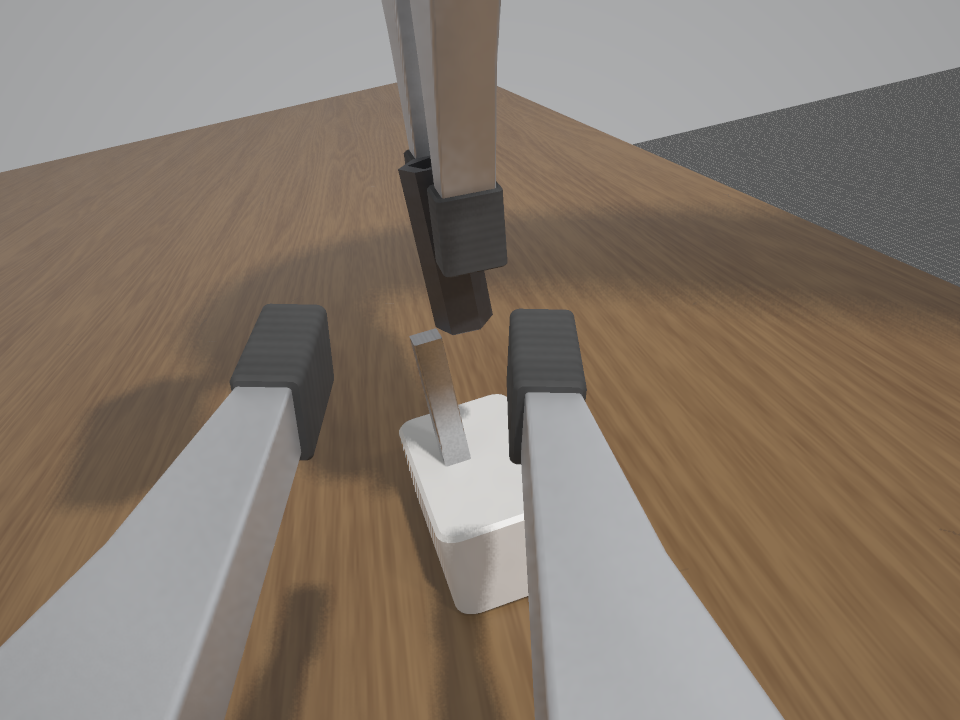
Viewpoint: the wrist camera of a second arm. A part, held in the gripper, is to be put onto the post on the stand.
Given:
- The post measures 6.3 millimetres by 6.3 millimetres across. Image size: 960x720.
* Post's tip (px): (425, 336)
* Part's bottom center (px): (464, 322)
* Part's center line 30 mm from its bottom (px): (435, 190)
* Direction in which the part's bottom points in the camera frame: [0.18, 0.86, 0.48]
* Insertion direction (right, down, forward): [0.20, 0.88, 0.43]
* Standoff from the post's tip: 1 mm
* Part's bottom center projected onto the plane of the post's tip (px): (465, 327)
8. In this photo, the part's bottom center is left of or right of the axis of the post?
Right
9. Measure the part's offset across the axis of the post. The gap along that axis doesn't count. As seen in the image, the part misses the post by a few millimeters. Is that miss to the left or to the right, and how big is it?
To the right, 9 mm
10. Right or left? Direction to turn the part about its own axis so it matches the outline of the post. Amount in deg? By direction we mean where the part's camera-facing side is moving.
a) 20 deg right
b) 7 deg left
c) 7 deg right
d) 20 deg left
d
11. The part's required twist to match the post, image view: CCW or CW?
CW
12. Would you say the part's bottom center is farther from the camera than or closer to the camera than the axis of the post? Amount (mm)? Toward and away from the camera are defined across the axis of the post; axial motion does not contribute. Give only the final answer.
0 mm
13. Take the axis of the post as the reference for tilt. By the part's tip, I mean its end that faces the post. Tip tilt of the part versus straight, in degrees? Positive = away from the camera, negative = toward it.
+3°
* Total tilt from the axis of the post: 3 deg
